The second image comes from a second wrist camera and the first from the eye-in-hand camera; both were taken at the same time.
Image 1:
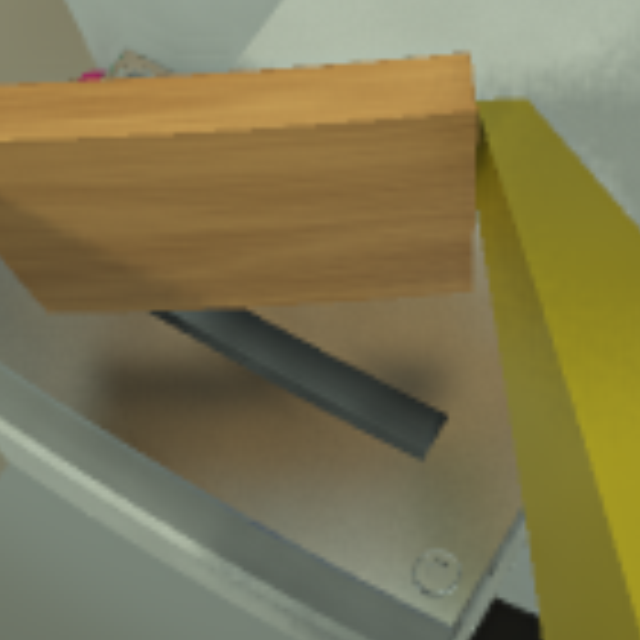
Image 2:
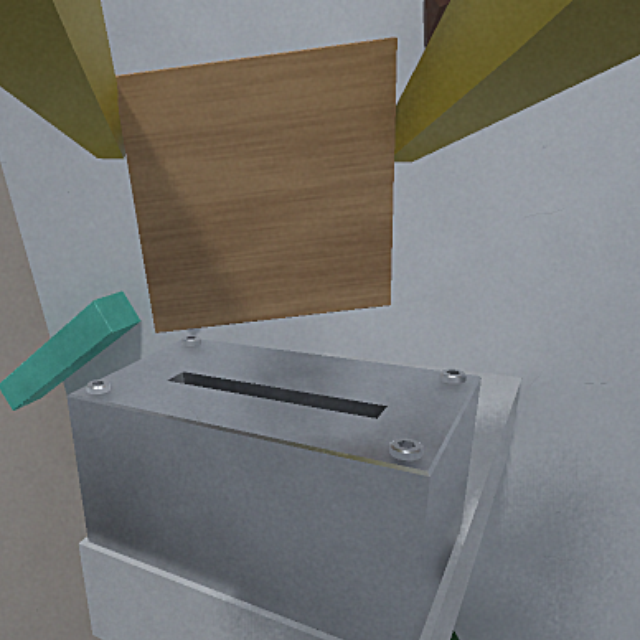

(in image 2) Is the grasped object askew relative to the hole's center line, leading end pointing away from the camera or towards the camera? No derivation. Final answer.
Away
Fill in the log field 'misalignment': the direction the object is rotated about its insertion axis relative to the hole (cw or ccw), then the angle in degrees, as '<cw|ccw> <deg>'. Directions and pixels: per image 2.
ccw 33
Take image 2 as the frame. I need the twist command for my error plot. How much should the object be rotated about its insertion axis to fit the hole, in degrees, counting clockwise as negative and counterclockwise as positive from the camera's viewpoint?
-33°
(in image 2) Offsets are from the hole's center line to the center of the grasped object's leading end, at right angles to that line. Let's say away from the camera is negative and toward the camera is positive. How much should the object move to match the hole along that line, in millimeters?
+1 mm
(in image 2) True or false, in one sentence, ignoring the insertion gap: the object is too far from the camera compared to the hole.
True, it is too far from the camera.
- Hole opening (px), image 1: (259, 345)
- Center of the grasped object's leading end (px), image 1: (256, 285)
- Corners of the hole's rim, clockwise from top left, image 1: (113, 233), (449, 415), (422, 461), (82, 273)
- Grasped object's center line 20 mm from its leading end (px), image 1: (231, 225)
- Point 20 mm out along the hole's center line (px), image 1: (249, 286)
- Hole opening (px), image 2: (268, 392)
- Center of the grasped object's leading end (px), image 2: (270, 315)
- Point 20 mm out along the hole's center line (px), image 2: (267, 307)
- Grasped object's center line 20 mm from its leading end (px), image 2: (263, 223)
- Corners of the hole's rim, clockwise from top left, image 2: (166, 380), (183, 371), (387, 406), (377, 418)
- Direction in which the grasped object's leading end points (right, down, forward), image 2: [0.12, 0.89, 0.45]
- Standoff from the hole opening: 18 mm
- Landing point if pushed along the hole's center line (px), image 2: (271, 390)
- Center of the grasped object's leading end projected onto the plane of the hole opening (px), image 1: (264, 338)
